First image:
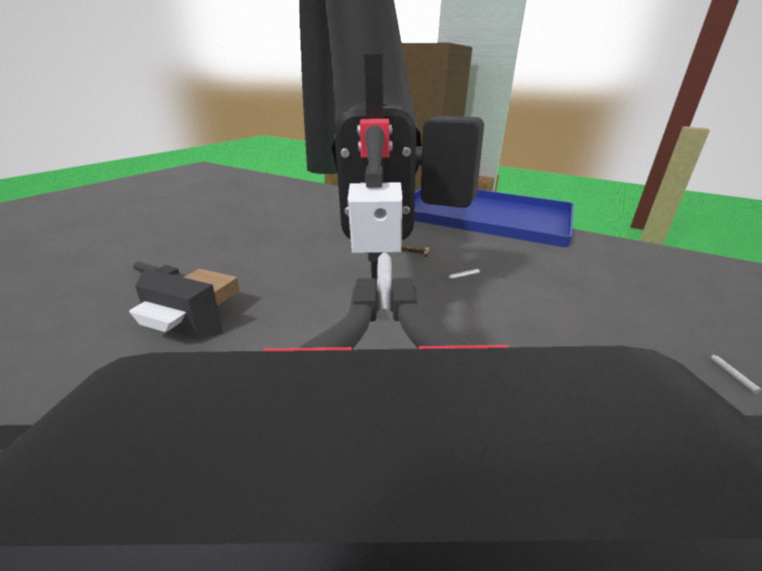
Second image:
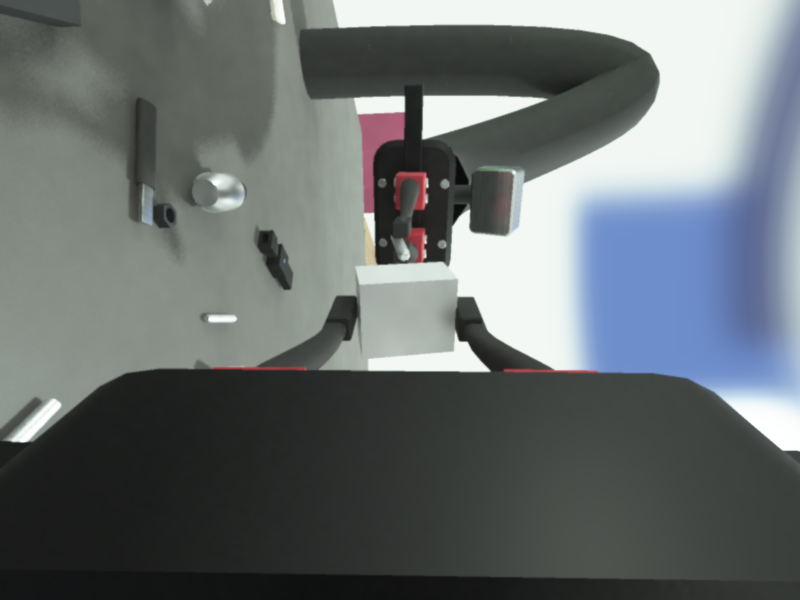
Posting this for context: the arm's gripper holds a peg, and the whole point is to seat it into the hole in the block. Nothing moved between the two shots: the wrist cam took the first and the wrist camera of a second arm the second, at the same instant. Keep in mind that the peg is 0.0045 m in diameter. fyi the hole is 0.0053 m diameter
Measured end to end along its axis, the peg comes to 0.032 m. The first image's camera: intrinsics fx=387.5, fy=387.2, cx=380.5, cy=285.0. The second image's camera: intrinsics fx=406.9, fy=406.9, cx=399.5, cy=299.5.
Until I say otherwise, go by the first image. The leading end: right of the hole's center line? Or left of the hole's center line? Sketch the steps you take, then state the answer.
Leading end at (384, 256), hole at (380, 214)
Gap along the axis ≈ 31.7 mm
Pushed straight in, it lands at (383, 212)
Its miss has a component of 3.4 px right
Scale that way ≈ 2.42 px/mm
Offset = 3.4 / 2.42 = 1.4 mm
Answer: right
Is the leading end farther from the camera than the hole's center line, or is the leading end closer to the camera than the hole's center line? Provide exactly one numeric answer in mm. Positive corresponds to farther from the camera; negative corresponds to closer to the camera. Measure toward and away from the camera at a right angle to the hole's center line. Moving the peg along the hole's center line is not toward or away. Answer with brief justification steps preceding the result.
The first image: leading end at (384, 256), hole at (380, 214)
The second image: leading end at (404, 256), hole at (420, 290)
Let g be the gap along the axis, d the offset away from the first image's camera, and s the offset to the right in the first image
s ≈ 1.4 mm
In the first image it looks 14.3 mm out along the axis: 0.48 g + 0.88 d - 0.01 s = 14.3
In the second image it looks 1.6 mm across the axis (right is positive): -0.87 d + 0.5 s = 1.6
Solving: g = 31.7 mm, d = -1.0 mm
Answer: -1.0
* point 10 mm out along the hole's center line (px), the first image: (380, 226)
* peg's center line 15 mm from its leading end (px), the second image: (400, 246)
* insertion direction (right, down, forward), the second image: [0.17, 0.38, -0.91]
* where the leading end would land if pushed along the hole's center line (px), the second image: (423, 285)
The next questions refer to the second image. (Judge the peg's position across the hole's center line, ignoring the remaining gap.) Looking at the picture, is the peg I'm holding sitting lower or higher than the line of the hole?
higher
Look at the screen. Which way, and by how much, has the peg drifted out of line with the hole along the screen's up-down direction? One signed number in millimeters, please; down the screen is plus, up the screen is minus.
-1.4 mm
